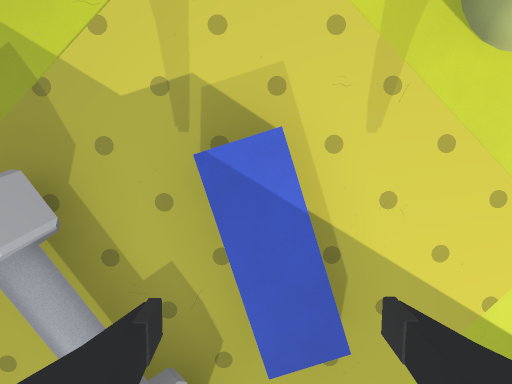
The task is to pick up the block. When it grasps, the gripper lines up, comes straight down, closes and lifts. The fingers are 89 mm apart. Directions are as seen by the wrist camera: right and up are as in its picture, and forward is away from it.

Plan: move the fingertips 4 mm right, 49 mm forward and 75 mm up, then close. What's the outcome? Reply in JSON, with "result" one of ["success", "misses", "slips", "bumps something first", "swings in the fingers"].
{"result": "success"}
